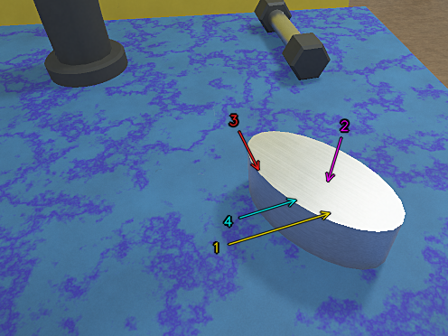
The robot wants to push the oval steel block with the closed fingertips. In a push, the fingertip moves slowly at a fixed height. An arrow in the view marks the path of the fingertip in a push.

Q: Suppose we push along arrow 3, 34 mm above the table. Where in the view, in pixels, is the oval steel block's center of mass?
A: (314, 194)

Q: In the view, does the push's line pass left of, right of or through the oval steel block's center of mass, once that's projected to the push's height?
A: Left of it

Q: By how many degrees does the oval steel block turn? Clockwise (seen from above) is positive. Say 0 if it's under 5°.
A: -12
